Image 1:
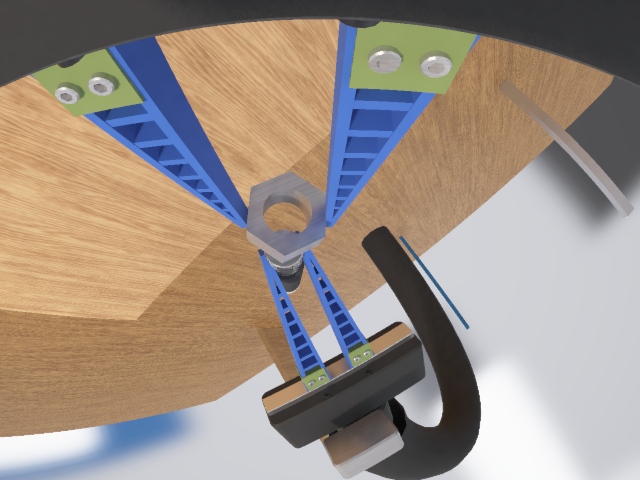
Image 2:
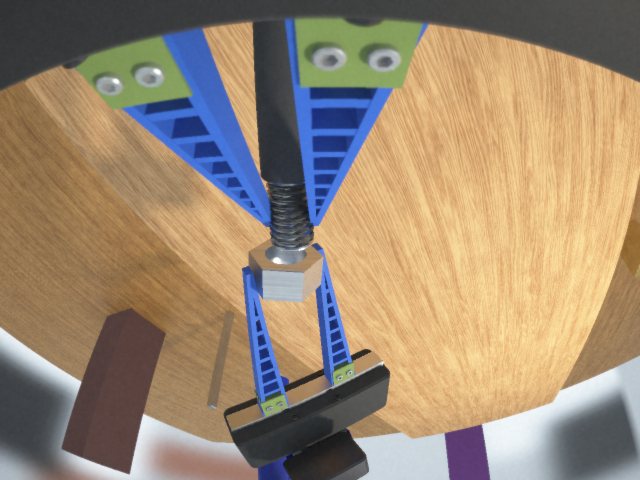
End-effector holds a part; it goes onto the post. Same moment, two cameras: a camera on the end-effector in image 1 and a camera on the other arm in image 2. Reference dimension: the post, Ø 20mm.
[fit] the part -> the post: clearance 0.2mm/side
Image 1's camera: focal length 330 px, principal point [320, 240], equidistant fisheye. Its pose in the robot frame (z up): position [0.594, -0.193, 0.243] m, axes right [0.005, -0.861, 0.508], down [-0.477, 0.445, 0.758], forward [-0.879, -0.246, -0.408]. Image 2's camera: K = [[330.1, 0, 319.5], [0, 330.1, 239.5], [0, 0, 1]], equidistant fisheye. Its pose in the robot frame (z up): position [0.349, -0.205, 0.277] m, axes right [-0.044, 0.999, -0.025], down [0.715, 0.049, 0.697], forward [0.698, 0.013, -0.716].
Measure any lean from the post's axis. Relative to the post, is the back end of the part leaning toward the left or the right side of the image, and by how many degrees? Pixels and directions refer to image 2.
Toward the left side, 5.2 degrees
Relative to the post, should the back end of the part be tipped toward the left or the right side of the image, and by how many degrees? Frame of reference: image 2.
Toward the right side, 5.2 degrees
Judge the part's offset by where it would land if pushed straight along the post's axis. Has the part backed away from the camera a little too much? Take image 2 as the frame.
Yes
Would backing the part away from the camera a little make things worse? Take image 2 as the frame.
Yes
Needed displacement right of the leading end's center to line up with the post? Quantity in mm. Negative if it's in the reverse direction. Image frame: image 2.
3.6
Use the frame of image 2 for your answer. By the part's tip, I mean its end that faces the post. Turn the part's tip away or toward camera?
toward
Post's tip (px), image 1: [283, 248]
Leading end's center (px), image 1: [284, 223]
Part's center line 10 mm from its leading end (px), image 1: [286, 216]
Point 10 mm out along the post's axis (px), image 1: [283, 243]
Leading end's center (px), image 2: [285, 253]
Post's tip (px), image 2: [292, 241]
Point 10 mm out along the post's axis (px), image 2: [293, 259]
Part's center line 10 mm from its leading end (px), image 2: [285, 270]
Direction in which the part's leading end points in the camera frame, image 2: [0.08, -0.89, -0.45]
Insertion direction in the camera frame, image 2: [-0.01, -0.87, -0.49]
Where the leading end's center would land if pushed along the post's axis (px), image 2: [284, 232]
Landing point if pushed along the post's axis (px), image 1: [284, 229]
